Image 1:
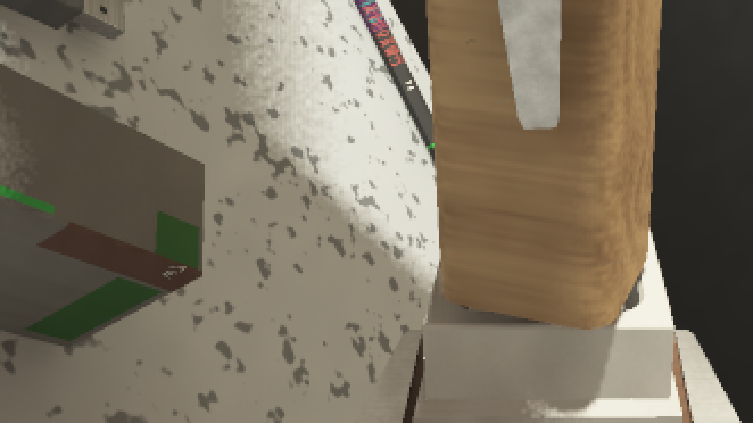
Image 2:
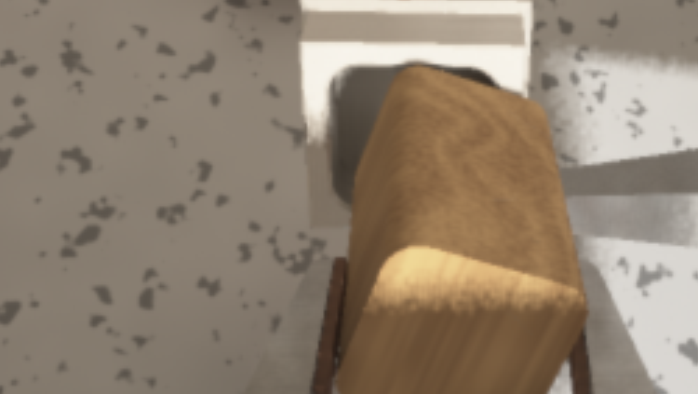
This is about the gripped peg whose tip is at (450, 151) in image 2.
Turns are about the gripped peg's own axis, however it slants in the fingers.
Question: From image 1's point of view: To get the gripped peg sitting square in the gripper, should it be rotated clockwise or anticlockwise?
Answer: anticlockwise

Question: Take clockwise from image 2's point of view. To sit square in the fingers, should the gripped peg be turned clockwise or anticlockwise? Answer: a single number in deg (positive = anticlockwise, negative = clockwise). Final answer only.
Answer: 20

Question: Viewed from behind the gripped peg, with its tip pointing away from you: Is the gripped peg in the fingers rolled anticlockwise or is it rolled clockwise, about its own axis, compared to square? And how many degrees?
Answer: clockwise, 20 deg
